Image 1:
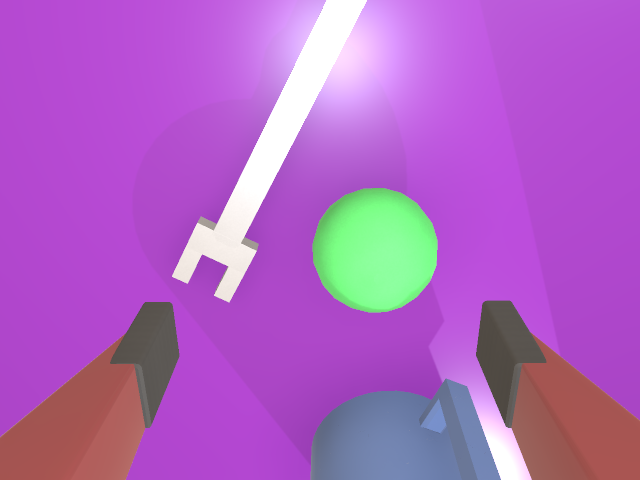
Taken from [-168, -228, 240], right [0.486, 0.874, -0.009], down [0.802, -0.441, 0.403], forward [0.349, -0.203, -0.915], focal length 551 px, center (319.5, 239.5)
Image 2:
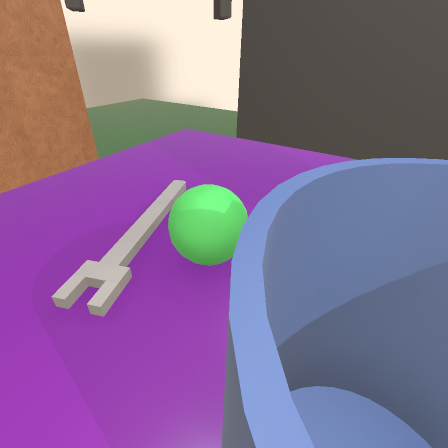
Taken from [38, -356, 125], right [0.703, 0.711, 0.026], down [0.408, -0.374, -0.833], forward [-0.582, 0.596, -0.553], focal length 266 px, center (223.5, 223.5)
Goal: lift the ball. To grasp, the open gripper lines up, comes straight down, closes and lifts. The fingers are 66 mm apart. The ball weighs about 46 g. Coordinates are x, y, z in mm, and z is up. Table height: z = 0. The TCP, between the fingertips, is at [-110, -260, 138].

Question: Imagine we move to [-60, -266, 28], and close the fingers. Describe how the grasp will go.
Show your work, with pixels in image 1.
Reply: Open fingertips: [295, 281] and [447, 281]
Their height above the table: 28 mm
Way in: clear.
The fingers overlap it by 23 mm from their tips.
Width at the pads: 49 mm
Once gripped, the pads press on it about 20° from head-on.
Weight: about 46 g
Center of mass: [374, 250], 14 mm horizontally from the middle of where it's gripped
The pads can hold that.
Answer: It's held firmly, and lifts cleanly.
